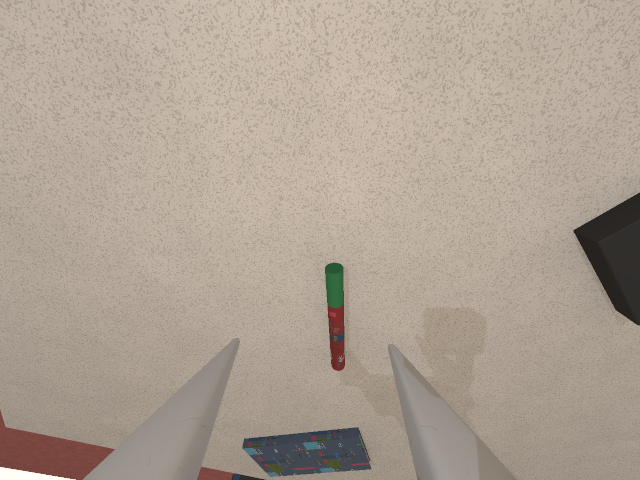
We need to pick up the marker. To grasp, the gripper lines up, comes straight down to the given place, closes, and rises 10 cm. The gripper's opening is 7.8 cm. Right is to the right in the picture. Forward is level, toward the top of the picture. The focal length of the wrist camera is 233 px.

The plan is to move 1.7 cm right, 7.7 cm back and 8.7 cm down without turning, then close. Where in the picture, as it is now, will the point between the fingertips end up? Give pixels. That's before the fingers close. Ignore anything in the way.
(335, 317)

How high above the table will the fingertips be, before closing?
0.7 cm

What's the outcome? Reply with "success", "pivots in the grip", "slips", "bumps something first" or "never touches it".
success

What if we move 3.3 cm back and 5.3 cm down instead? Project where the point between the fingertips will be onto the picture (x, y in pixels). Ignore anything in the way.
(317, 311)

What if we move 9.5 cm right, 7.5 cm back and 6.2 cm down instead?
(422, 338)

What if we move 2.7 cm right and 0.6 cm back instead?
(364, 351)

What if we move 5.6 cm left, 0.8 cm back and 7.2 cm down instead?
(248, 270)

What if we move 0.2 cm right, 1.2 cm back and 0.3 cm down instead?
(318, 352)

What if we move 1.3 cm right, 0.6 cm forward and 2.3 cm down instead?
(337, 303)

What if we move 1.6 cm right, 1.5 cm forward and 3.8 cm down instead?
(340, 275)

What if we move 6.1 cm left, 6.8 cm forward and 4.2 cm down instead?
(203, 191)
